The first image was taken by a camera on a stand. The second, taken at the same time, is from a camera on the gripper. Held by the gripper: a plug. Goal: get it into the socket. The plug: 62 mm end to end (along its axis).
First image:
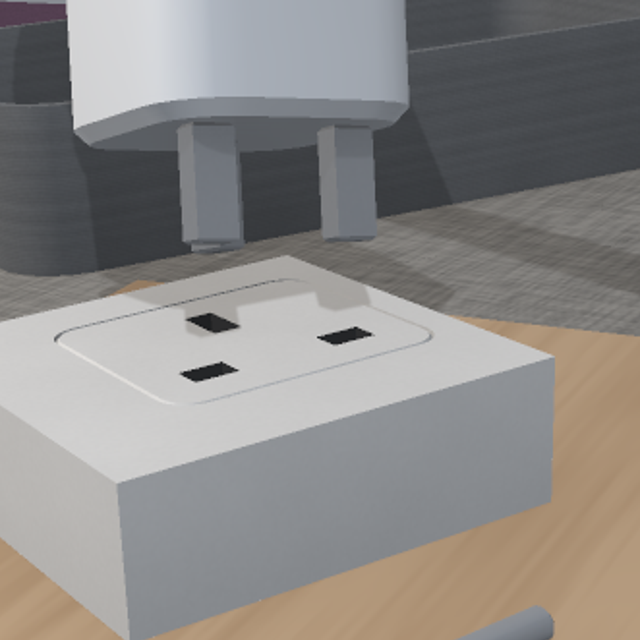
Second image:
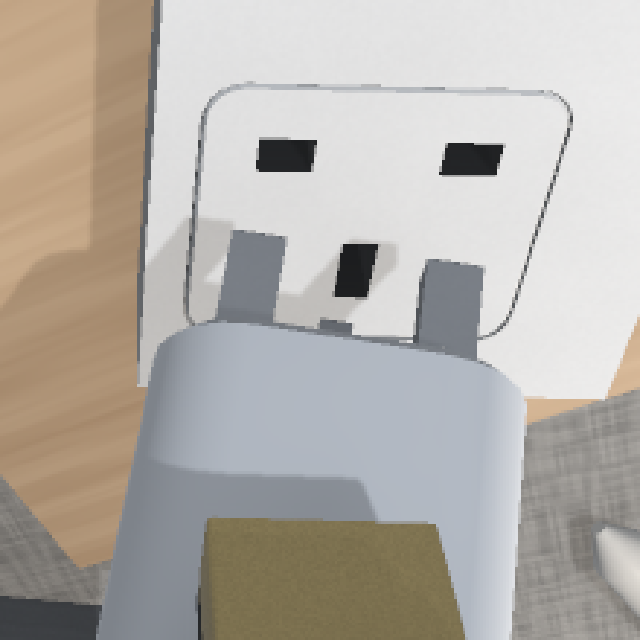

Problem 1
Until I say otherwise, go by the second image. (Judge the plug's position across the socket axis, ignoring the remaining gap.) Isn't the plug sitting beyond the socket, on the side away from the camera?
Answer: Yes
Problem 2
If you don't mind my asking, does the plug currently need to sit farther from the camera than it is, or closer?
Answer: closer
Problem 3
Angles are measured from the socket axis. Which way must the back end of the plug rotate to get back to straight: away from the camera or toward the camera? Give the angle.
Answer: Toward the camera, 13.0°
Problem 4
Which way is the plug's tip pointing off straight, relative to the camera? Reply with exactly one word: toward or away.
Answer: toward
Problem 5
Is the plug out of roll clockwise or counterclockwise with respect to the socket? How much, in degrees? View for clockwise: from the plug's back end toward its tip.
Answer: 0.0°
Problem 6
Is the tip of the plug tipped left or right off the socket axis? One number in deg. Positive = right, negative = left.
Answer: +14.3
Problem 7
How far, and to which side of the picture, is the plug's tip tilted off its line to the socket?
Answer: 14.3° to the right
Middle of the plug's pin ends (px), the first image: [245, 248]
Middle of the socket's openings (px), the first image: [240, 336]
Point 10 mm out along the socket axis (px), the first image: [237, 266]
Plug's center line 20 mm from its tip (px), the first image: [238, 102]
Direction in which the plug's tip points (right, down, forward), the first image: [0.05, 1.00, 0.07]
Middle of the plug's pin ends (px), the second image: [341, 302]
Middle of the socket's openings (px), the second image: [365, 223]
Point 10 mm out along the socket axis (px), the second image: [375, 273]
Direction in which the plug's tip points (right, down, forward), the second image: [0.20, -0.88, 0.43]
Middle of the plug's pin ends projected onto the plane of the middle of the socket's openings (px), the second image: [332, 245]
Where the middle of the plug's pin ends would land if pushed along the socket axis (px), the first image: [249, 324]
